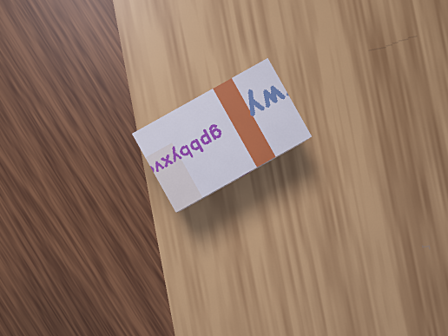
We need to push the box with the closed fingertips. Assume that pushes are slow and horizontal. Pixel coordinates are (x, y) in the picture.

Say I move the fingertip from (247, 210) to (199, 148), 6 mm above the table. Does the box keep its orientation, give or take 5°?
No.

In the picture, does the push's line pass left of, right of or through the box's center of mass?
Left of it

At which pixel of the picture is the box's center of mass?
(221, 138)

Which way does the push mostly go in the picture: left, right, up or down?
up
